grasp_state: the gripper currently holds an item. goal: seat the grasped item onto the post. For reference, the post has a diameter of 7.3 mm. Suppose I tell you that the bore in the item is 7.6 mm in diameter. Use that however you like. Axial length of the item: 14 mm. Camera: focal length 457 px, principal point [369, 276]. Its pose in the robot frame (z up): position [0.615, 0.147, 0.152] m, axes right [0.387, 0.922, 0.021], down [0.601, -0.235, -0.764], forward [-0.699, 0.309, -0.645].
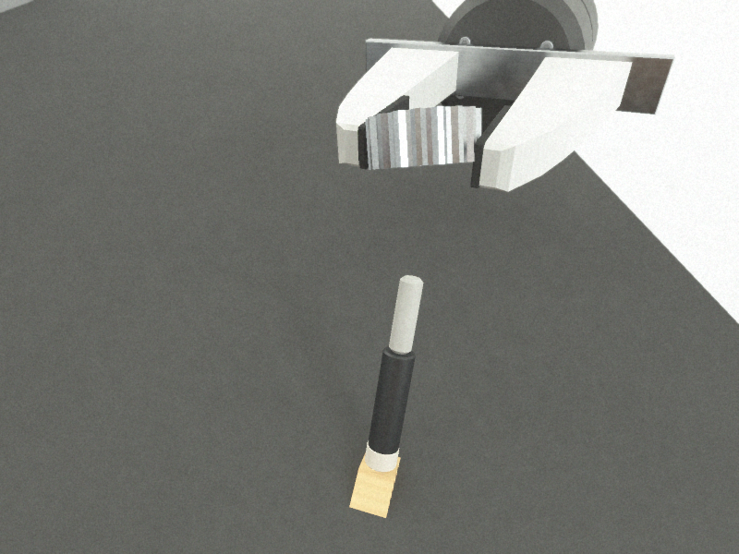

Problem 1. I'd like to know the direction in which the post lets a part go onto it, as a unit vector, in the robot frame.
[0.37, -0.29, -0.88]
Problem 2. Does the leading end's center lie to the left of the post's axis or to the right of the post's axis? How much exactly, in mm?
Left, 1.9 mm
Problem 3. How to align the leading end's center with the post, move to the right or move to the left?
Right
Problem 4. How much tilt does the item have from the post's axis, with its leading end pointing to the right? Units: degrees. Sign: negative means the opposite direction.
12
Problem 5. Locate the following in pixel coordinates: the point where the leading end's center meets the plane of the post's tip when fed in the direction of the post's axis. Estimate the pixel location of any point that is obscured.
[405, 279]
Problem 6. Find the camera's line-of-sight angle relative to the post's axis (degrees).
78°
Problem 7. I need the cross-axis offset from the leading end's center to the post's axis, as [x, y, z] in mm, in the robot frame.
[-2.7, 3.9, -2.4]
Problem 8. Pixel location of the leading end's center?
[424, 165]
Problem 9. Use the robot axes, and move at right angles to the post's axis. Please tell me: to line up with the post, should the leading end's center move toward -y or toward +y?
+y
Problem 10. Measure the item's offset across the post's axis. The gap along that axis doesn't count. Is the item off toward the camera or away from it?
toward
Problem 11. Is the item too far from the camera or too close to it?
Too close to the camera, by 4.9 mm.
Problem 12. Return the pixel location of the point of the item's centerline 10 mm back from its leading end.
[423, 128]
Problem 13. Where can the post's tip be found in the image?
[412, 277]
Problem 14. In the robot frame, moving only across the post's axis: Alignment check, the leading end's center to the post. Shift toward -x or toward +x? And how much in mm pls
-x, 2.7 mm
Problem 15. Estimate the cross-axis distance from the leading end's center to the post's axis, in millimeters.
5.3 mm
